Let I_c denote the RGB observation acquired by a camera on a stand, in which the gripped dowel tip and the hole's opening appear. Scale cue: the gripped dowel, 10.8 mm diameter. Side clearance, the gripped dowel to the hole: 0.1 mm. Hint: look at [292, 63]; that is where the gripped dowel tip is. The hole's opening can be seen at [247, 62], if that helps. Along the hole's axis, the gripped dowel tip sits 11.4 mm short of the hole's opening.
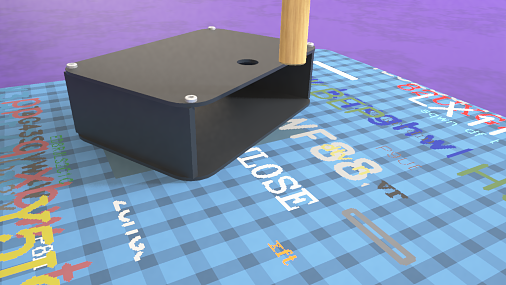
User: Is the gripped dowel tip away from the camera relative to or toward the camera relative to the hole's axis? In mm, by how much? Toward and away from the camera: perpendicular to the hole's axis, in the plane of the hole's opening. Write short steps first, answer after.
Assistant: Leading end at [292, 63], hole at [247, 62]
Gap along the axis ≈ 11.4 mm
Pushed straight in, it lands at [290, 90]
Its miss has a component of 26.1 px toward the camera
Scale that way ≈ 0.69 px/mm
Offset = 26.1 / 0.69 = 37.8 mm
=> Toward, 37.8 mm
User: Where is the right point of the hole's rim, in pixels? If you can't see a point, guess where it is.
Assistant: [258, 62]
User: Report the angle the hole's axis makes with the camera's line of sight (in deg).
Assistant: 74°
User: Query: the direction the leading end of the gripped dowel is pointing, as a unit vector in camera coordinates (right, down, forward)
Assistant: [-0.03, 0.94, 0.35]
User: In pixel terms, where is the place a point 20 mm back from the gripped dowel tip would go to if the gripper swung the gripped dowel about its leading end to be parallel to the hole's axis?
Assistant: [295, 11]
